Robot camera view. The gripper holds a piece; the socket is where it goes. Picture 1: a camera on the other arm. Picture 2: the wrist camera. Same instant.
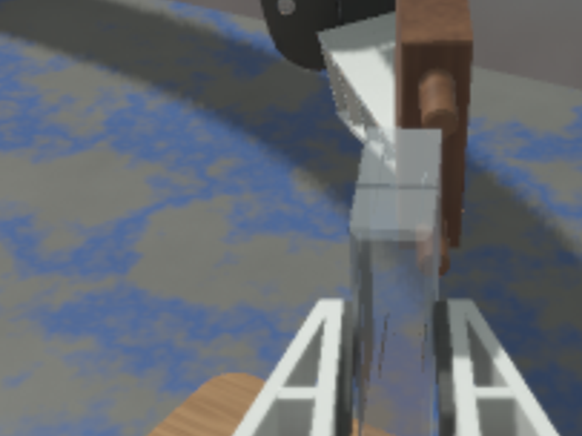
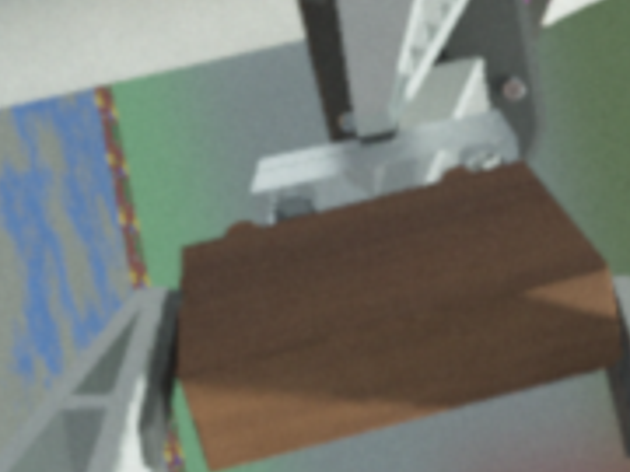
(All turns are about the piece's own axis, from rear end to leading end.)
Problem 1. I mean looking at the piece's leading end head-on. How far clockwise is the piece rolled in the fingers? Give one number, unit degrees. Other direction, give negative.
11

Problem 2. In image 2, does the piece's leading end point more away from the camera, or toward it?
Away

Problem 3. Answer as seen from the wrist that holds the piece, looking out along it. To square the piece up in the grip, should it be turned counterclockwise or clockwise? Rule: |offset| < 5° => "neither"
Clockwise
